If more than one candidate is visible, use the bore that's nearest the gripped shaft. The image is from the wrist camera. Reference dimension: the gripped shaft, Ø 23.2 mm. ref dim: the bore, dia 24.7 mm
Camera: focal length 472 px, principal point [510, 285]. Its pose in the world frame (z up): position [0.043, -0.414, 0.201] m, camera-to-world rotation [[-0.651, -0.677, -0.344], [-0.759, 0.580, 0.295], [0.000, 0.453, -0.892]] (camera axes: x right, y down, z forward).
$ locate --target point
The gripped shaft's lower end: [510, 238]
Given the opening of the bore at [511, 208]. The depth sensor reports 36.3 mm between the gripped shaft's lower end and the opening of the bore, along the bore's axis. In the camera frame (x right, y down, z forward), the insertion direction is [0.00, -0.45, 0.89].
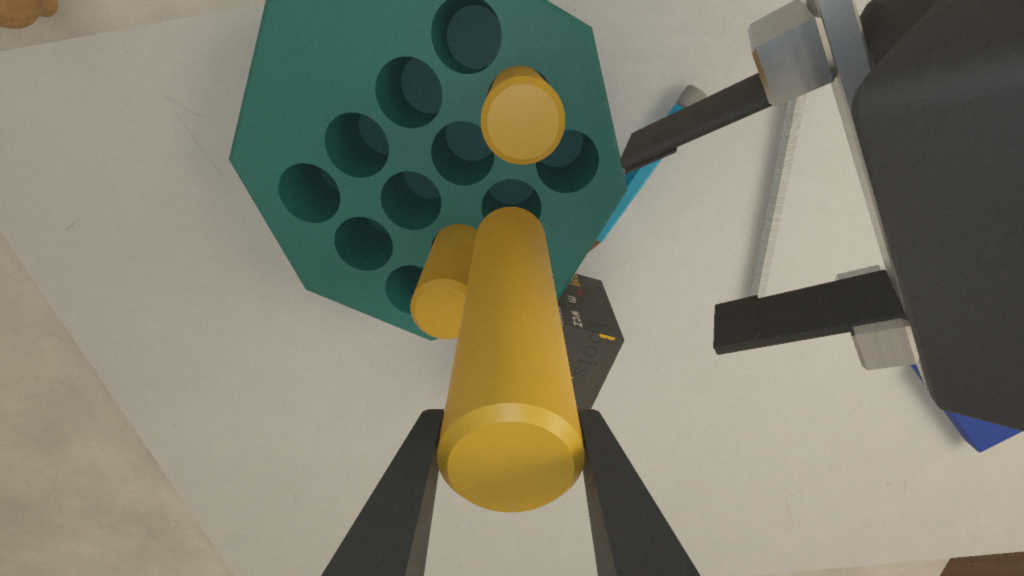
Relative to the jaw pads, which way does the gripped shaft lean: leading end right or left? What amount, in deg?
0°

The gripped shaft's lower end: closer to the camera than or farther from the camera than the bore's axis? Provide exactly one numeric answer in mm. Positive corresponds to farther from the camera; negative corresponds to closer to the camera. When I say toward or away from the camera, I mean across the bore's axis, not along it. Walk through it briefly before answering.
Leading end at [510, 238], bore at [511, 208]
Gap along the axis ≈ 36.3 mm
Pushed straight in, it lands at [510, 205]
Its miss has a component of 2.9 px closer to the camera
Scale that way ≈ 2.37 px/mm
Offset = 2.9 / 2.37 = 1.2 mm
Answer: -1.2

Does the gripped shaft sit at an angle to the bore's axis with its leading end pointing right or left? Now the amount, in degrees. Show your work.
Leading end at [510, 238]
50 mm back along its center line: [510, 312]
If it were straight, that would be at [510, 312]
The difference has a component of 0.0 px left
At about 4.09 px/mm, that's 0.0 / 4.09 = 0.0 mm
Its tail end leans asin(0.0 / 50) = 0° that way
Answer: 0°

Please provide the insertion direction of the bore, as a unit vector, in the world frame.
[0.00, 0.00, -1.00]

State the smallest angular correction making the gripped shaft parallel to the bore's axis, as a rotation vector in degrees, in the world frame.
[0, 0, 0]

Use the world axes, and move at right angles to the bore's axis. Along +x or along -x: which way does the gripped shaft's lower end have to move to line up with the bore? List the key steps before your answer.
Move right ≈ 0.2 mm, along [-0.65, -0.76, 0.00]
Move farther from the camera ≈ 1.2 mm, along [-0.76, 0.65, 0.00]
x: 0.2 × -0.65 + 1.2 × -0.76 = -1.0 mm
Answer: -x

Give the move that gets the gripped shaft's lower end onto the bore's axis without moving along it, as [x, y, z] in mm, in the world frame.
[-1.1, 0.6, 0.0]

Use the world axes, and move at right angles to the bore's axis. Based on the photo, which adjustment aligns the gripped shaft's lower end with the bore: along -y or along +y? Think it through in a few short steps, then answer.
Move right ≈ 0.2 mm, along [-0.65, -0.76, 0.00]
Move farther from the camera ≈ 1.2 mm, along [-0.76, 0.65, 0.00]
y: 0.2 × -0.76 + 1.2 × 0.65 = 0.6 mm
Answer: +y

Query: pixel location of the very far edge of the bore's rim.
[511, 237]

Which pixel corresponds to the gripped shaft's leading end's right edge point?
[539, 238]

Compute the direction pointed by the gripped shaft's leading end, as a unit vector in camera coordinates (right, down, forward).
[0.00, -0.45, 0.89]
